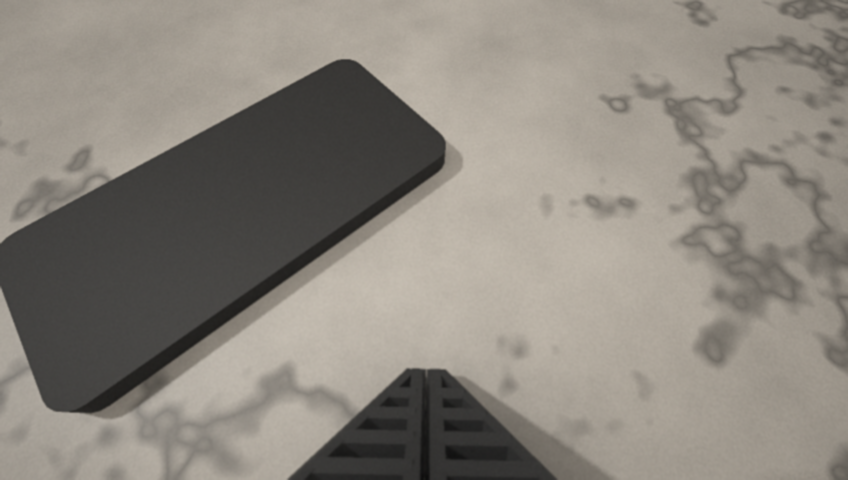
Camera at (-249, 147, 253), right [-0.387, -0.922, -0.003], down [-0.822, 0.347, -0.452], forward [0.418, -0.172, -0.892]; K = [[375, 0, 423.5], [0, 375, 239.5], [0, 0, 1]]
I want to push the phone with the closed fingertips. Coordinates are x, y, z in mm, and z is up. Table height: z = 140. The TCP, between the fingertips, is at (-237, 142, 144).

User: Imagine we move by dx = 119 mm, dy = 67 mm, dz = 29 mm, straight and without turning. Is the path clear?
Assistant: Yes

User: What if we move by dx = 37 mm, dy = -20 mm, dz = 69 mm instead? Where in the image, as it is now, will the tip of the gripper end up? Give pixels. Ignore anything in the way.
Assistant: (452, 50)

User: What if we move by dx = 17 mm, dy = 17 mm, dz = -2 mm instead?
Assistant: (349, 345)

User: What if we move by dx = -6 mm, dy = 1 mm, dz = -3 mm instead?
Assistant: (430, 399)
